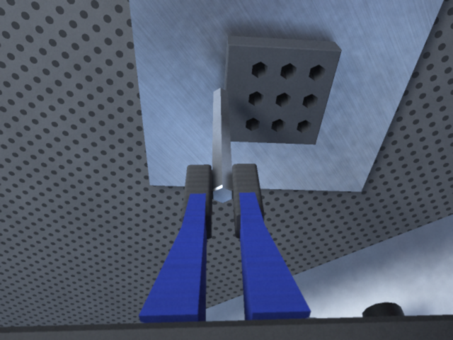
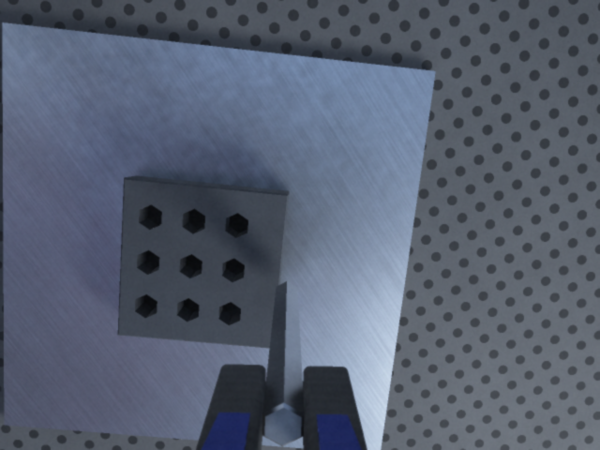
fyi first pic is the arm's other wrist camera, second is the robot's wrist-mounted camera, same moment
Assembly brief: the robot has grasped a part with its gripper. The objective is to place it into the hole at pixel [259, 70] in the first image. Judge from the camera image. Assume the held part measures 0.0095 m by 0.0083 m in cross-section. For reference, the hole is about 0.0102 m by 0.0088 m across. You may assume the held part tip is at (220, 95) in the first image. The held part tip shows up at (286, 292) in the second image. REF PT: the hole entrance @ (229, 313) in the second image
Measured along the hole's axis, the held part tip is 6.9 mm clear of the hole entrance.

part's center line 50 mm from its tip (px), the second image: (285, 349)
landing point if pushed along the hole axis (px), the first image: (220, 89)
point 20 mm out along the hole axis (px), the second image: (222, 333)
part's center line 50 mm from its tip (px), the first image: (221, 143)
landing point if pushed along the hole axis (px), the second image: (286, 287)
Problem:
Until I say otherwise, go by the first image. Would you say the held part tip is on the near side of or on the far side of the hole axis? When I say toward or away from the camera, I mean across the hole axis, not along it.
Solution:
far side
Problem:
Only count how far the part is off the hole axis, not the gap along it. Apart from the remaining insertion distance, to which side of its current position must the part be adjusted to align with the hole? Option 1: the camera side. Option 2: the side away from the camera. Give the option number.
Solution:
1
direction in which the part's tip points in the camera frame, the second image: [-0.02, -0.16, 0.99]
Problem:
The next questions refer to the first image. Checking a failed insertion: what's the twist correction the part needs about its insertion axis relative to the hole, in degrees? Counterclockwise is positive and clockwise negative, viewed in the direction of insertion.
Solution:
-4°
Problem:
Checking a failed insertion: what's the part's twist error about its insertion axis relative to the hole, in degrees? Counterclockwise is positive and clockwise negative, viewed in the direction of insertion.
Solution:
4°
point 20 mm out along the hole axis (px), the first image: (263, 85)
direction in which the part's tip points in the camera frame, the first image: [-0.02, -0.63, 0.78]
